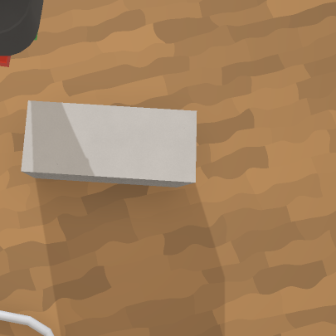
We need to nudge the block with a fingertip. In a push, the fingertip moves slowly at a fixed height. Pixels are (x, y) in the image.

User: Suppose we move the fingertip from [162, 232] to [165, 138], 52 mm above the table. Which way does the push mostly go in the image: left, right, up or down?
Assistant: up

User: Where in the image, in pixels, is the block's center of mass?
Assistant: [108, 147]

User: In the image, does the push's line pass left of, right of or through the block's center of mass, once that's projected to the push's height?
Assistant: Right of it

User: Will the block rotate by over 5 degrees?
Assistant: Yes
